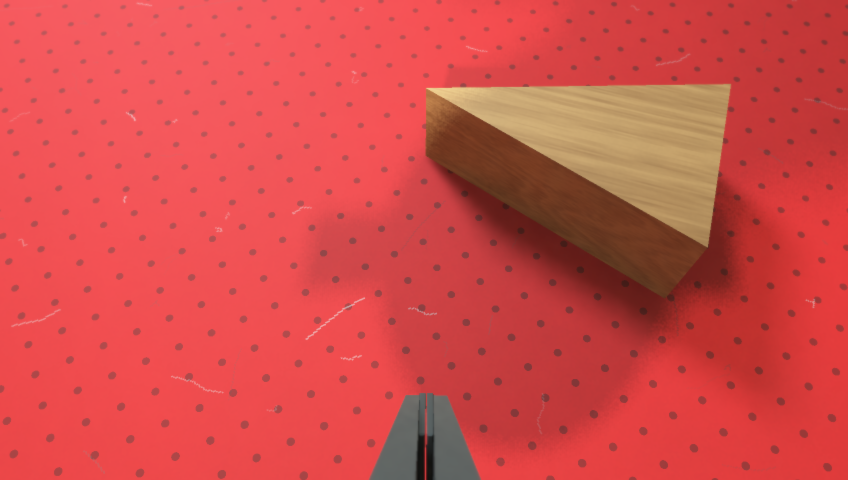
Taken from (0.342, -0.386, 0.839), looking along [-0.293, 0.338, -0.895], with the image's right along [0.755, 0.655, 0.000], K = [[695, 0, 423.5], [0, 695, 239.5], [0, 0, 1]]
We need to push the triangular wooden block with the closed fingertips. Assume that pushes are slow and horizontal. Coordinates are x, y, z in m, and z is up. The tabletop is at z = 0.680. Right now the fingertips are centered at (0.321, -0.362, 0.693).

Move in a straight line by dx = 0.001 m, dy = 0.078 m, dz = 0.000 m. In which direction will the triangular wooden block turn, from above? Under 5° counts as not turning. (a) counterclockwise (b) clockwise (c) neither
a

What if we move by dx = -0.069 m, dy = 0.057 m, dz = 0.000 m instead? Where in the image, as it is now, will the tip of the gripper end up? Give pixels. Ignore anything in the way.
(369, 83)

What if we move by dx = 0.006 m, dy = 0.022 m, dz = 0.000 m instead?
(514, 360)

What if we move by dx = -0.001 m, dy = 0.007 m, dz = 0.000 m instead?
(441, 390)

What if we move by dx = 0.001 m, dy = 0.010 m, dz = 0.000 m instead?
(459, 386)
